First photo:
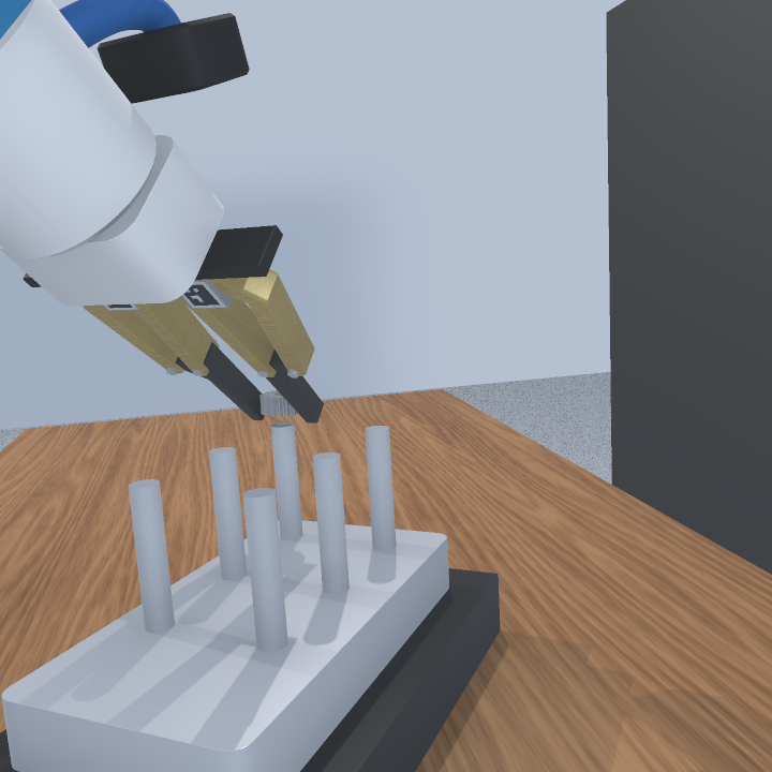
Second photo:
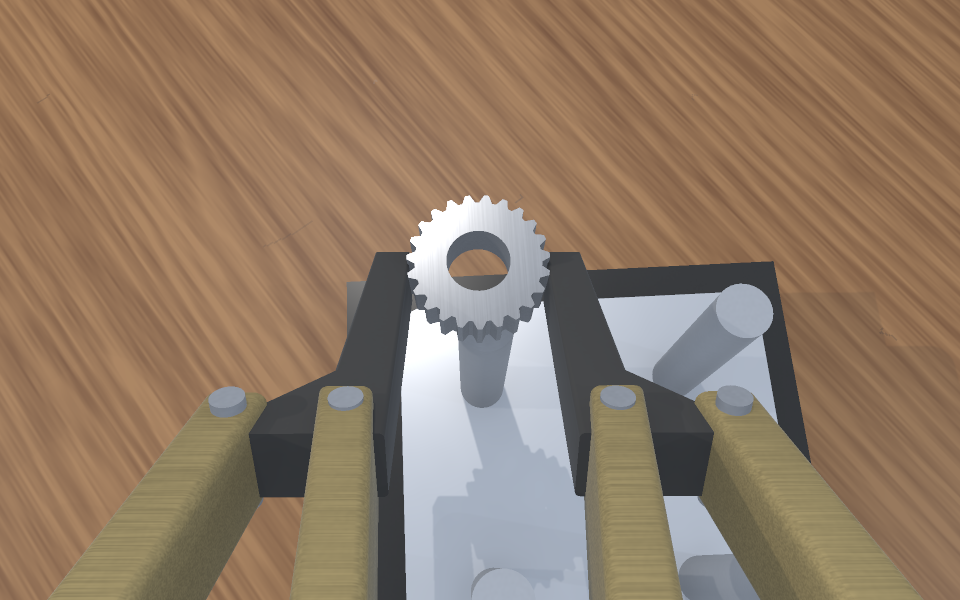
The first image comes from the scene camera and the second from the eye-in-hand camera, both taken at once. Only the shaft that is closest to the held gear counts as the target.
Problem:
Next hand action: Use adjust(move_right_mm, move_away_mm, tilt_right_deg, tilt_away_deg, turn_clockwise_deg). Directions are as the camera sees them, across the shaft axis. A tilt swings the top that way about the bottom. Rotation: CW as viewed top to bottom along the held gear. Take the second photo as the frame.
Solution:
adjust(2.0, -7.3, 0, 0, 0)
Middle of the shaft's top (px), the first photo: (282, 424)
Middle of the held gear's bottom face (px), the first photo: (287, 411)
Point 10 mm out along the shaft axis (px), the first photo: (280, 403)
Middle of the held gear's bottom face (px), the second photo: (477, 277)
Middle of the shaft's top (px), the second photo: (486, 323)
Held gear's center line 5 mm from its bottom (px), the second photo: (478, 267)
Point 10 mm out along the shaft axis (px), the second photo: (487, 307)
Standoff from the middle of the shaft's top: 5.0 mm
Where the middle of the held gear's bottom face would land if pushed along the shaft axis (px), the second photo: (477, 286)
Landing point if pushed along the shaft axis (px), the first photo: (288, 421)
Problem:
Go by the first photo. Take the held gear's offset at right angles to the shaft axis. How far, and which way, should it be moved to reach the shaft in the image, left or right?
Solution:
2.9 mm left
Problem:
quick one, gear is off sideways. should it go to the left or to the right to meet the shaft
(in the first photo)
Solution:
to the left
